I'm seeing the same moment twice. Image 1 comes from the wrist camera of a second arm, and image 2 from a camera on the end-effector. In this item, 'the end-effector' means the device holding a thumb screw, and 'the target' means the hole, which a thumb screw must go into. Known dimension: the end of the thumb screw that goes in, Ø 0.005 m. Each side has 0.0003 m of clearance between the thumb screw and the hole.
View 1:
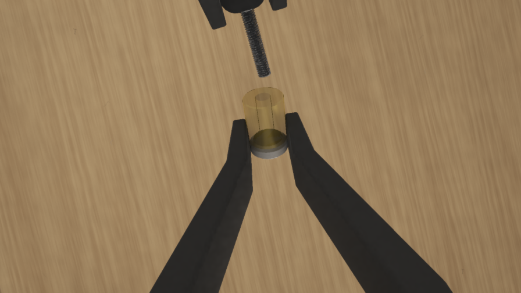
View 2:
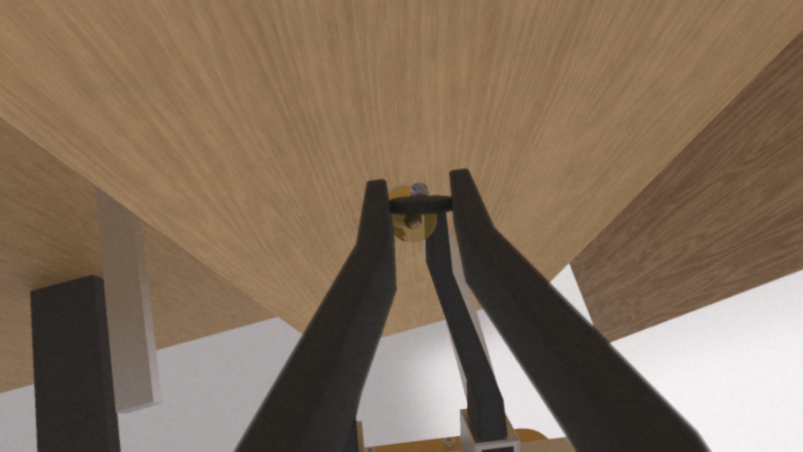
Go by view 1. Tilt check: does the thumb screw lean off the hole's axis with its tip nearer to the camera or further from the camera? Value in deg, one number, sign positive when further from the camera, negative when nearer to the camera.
-5

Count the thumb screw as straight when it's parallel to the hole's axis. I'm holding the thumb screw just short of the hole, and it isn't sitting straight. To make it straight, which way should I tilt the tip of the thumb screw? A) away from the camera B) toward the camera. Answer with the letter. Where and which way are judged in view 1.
A

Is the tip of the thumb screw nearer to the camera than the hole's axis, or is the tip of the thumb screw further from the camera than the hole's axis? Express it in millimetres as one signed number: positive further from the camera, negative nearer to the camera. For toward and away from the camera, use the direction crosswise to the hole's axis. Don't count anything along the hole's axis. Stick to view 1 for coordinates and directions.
9.9

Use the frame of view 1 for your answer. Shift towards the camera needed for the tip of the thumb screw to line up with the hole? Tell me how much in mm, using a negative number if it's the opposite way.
9.9

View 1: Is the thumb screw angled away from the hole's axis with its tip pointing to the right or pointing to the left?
right

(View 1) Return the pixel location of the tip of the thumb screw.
(264, 75)

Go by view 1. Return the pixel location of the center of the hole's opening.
(262, 96)

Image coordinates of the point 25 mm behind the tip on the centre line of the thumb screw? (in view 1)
(245, 5)

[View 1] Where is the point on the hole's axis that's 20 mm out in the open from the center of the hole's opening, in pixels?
(255, 41)

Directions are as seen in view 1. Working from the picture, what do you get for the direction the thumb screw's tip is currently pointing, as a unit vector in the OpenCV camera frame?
[0.26, 0.81, 0.53]

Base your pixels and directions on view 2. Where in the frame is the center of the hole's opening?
(413, 220)

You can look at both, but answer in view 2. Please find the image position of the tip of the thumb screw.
(419, 190)

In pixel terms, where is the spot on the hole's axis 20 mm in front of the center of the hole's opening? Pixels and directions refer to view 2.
(424, 239)

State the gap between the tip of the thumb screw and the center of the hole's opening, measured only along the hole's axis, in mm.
3.2 mm

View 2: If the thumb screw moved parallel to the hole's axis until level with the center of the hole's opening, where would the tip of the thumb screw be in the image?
(417, 188)

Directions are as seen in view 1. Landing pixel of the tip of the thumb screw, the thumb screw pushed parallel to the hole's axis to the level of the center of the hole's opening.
(265, 83)

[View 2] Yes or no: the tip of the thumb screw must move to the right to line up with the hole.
no

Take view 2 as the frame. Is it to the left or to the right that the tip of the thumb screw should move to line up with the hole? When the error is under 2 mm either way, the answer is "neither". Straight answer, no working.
neither
